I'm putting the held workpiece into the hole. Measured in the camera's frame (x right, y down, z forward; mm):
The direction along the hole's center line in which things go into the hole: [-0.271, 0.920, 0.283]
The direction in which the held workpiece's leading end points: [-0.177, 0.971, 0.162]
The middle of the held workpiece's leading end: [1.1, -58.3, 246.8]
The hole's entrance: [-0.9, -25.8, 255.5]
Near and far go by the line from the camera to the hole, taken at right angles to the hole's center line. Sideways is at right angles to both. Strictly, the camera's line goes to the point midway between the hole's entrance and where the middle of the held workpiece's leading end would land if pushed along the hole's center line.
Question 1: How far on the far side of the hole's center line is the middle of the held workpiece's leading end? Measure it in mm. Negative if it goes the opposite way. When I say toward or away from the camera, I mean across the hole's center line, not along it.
1.0
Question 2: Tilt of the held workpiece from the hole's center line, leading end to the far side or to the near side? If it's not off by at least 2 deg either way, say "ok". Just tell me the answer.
Near side
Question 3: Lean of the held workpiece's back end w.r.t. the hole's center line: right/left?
Left
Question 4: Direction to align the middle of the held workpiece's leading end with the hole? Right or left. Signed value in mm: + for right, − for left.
7.2
